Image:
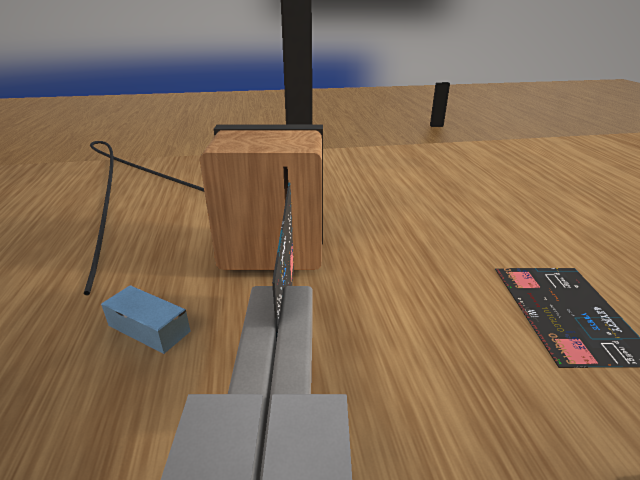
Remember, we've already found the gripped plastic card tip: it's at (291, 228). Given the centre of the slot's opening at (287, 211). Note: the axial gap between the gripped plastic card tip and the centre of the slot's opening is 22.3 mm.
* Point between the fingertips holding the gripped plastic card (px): (283, 300)
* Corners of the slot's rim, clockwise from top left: (283, 166), (287, 166), (291, 250), (287, 250)
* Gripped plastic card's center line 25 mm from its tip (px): (288, 252)
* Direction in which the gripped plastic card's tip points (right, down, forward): [0.00, -0.51, 0.86]
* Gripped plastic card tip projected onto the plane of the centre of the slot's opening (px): (293, 209)
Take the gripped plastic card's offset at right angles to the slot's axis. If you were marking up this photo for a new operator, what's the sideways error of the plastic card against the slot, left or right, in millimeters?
Right, 3.6 mm
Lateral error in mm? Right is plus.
3.6 mm
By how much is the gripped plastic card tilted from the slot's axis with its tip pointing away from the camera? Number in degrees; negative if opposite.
0
